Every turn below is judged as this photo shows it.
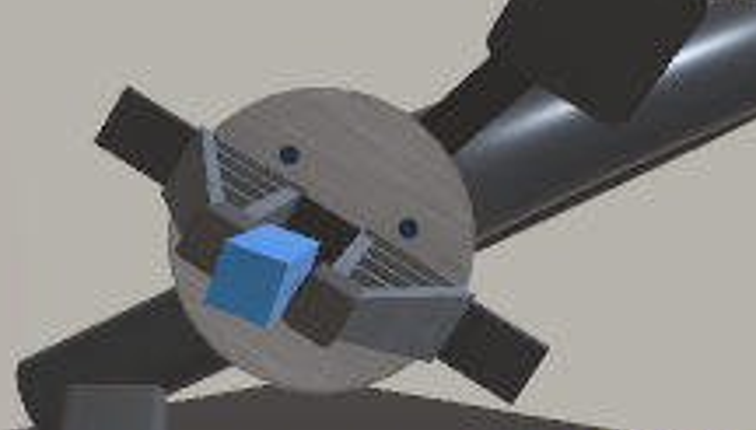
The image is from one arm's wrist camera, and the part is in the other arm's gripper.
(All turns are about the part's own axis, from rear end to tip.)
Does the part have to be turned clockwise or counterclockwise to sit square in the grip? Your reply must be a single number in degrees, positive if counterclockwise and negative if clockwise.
-12

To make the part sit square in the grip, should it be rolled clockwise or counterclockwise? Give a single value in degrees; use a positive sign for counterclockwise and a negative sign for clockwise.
-12

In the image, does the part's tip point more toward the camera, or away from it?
Toward
